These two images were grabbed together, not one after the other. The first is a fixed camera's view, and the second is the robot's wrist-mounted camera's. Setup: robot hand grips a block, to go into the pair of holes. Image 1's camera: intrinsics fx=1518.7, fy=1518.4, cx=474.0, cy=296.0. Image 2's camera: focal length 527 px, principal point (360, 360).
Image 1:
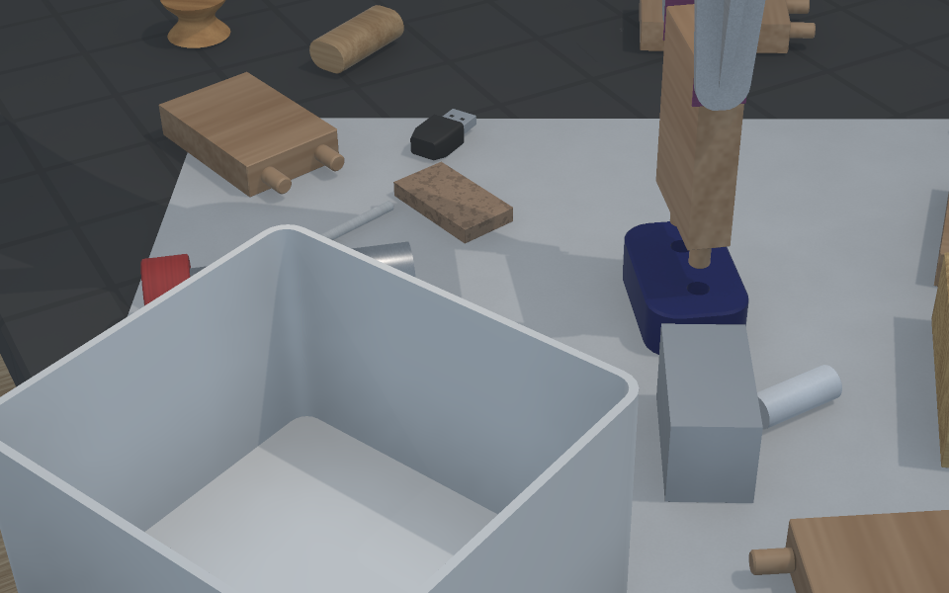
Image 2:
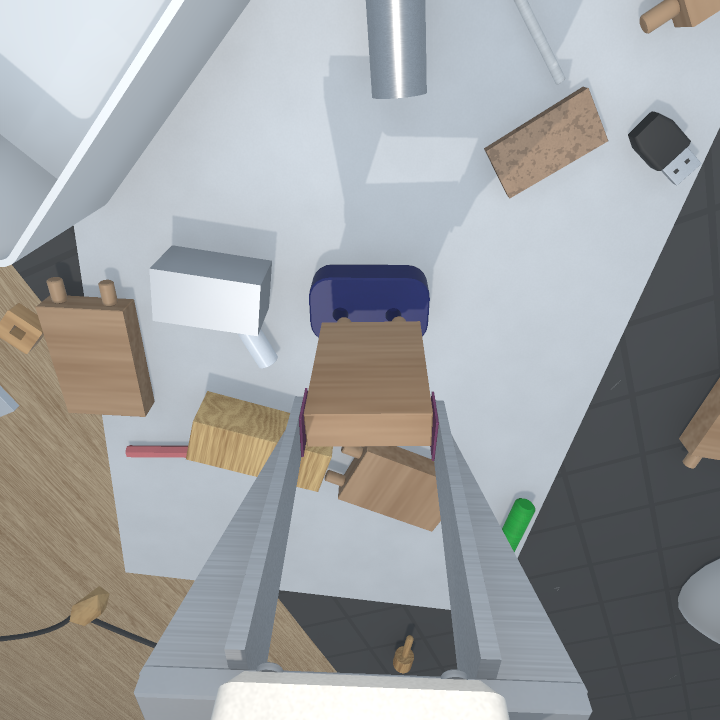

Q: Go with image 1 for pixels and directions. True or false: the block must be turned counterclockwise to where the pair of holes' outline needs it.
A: False
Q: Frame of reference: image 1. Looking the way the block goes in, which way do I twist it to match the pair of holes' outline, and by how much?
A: Clockwise, 2°
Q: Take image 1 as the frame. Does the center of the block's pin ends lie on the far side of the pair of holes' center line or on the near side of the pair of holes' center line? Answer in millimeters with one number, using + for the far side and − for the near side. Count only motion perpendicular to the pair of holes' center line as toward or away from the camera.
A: 2
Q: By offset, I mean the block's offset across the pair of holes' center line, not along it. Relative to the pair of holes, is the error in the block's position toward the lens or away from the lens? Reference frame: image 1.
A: Away from the lens
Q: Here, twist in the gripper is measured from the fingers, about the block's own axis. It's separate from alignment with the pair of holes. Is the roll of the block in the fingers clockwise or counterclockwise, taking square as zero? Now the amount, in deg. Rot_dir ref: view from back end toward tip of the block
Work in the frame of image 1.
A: Counterclockwise, 3°
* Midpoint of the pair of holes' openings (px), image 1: (689, 266)
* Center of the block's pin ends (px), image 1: (689, 242)
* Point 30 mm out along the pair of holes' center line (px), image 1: (695, 193)
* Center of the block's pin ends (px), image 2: (371, 323)
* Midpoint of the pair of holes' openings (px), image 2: (366, 315)
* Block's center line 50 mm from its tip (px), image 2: (369, 383)
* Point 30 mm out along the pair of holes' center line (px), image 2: (365, 346)
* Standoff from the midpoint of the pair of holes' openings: 9 mm
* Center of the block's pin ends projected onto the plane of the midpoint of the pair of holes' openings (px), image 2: (371, 314)
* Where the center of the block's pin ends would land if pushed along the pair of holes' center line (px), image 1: (687, 263)
